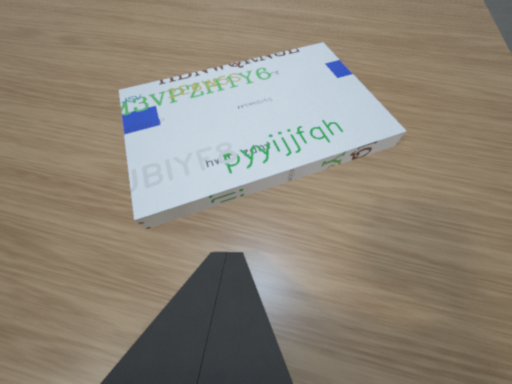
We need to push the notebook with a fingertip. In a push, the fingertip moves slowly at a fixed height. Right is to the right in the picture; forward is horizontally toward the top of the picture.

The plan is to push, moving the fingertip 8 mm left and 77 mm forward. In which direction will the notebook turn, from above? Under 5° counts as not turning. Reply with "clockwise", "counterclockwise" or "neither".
clockwise

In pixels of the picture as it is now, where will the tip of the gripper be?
(222, 120)

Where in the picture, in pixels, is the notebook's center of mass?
(252, 117)

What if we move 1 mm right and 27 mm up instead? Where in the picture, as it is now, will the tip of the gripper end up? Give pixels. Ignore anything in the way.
(218, 235)
